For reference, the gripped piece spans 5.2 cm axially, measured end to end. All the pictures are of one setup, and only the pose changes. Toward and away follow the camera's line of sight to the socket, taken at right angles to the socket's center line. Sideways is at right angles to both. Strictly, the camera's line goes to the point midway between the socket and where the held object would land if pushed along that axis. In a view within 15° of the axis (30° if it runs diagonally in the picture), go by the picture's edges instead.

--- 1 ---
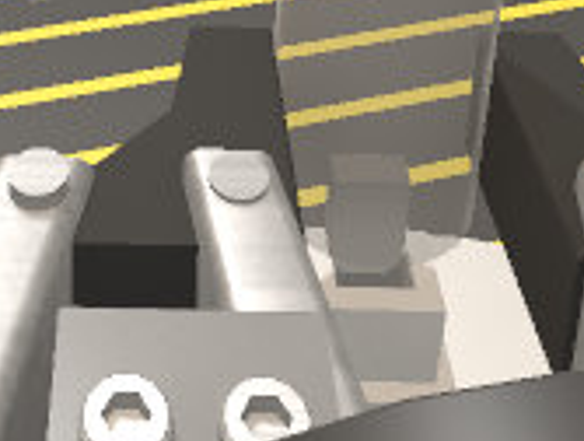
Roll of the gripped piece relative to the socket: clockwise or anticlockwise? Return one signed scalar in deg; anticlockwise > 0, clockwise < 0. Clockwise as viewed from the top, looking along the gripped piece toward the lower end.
+1
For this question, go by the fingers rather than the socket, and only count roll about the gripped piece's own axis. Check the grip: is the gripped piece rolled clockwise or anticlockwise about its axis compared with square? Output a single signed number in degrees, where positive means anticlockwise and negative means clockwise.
0
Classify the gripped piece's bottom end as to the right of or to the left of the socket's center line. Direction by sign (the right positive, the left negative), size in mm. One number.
-1
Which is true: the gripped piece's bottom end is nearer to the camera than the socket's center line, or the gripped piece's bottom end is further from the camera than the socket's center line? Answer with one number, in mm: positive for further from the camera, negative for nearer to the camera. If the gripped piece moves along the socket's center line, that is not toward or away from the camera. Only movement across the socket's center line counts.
-2

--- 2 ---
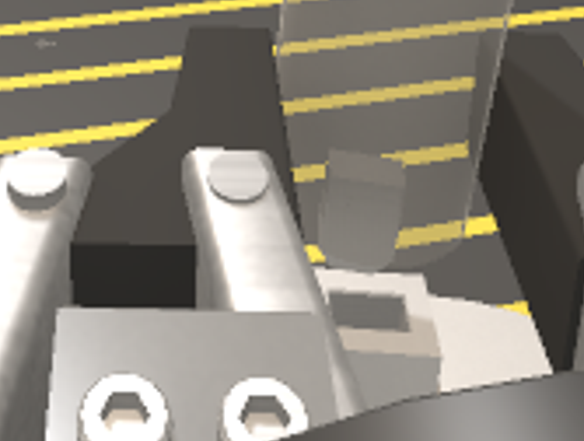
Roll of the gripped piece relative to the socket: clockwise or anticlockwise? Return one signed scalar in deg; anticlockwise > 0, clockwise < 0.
-4
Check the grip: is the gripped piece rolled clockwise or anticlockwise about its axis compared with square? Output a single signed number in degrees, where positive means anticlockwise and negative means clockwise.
-7
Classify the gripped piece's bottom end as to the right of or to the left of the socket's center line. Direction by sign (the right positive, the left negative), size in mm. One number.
-2

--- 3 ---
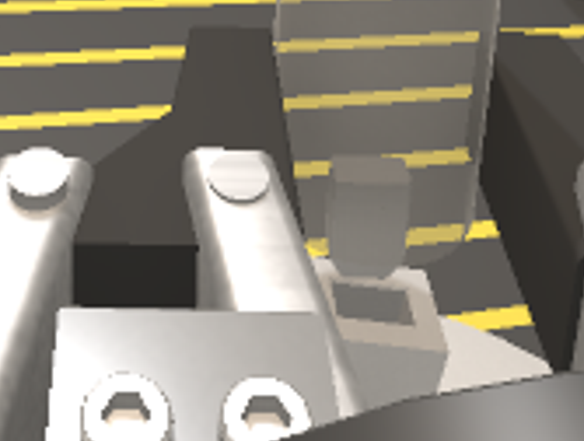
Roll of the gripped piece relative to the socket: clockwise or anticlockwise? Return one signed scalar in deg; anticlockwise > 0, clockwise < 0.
-1
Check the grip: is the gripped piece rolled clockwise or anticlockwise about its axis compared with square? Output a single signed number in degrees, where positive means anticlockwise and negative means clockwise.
0
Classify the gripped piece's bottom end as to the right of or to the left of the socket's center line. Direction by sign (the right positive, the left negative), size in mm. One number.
-2
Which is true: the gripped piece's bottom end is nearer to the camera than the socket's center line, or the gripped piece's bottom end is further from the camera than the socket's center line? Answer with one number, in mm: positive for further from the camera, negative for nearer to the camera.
0

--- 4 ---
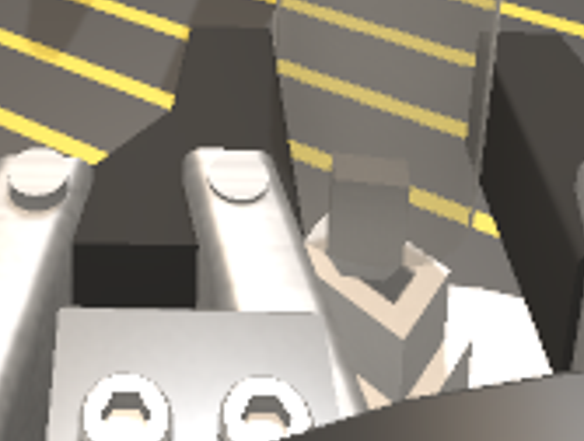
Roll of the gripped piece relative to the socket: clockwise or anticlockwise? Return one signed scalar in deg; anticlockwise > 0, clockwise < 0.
+36
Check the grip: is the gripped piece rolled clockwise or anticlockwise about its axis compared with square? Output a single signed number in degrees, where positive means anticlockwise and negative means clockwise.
-7
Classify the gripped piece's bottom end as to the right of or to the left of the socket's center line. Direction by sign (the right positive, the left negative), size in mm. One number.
-1
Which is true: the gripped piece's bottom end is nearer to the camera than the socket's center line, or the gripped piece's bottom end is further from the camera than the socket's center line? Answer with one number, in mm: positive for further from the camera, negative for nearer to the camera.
-1

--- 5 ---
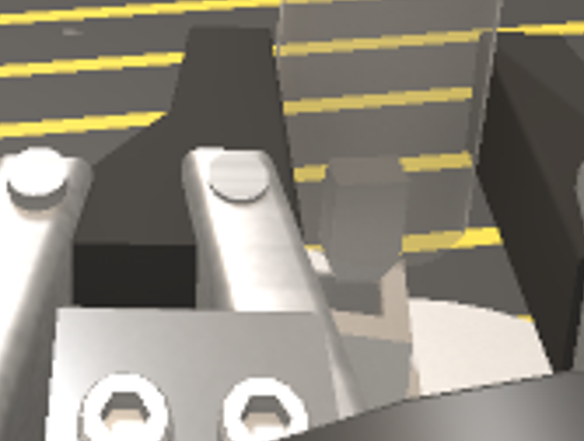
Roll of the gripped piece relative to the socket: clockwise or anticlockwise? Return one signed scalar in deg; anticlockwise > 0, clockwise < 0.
+14
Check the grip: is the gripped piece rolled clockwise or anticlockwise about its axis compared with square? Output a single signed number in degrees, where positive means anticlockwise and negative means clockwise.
+7
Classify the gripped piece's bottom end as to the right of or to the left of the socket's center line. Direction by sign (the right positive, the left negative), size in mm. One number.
+1
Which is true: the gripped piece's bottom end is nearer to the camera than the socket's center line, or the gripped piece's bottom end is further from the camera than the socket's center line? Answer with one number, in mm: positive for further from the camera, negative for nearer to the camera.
+1

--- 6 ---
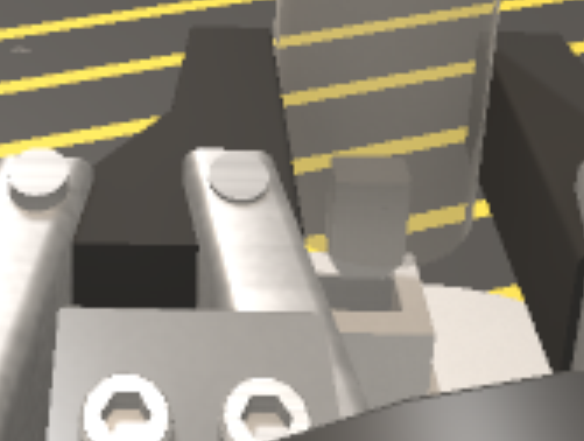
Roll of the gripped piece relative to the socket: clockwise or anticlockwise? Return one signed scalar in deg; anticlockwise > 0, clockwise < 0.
0
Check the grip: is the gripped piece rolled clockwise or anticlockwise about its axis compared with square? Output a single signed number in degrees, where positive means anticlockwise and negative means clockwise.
0
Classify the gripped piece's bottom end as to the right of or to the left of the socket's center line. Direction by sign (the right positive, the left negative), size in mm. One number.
0
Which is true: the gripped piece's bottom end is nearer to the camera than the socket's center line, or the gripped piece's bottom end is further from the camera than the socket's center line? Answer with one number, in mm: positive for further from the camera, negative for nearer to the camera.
0

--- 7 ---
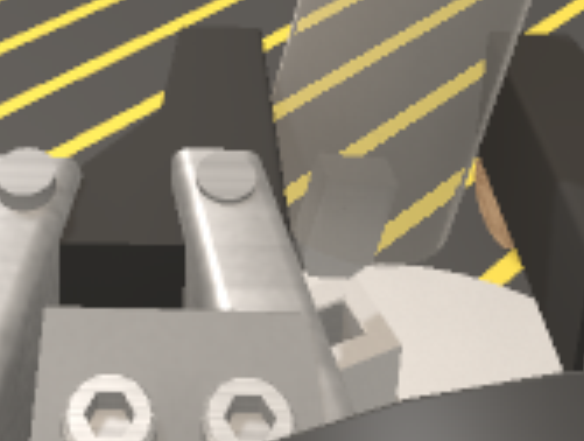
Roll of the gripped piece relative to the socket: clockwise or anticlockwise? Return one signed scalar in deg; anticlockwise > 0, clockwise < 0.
-15
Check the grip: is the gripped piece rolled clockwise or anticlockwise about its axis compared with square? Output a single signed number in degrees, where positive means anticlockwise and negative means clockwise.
+8
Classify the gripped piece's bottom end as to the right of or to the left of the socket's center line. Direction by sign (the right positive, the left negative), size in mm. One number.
0
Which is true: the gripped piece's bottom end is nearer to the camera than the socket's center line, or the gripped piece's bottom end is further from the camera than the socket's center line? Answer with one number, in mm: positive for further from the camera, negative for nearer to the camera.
0

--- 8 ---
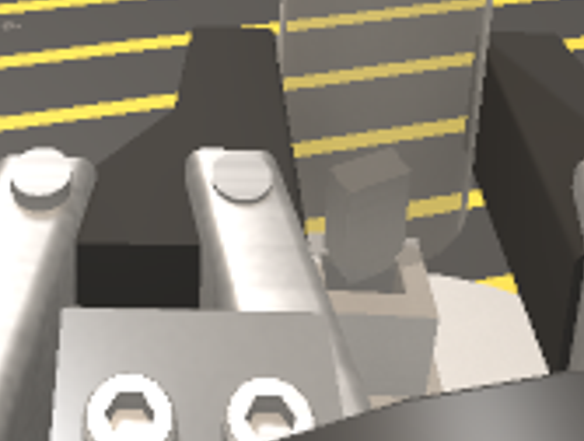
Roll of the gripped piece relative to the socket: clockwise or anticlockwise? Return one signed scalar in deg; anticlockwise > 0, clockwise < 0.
+24
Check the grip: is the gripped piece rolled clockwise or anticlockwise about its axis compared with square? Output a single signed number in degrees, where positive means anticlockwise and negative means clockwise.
+24
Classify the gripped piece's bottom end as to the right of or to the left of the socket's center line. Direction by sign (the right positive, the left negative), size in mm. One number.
0
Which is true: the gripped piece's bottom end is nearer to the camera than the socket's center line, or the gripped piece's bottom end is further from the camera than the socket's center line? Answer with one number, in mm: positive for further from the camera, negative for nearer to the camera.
0
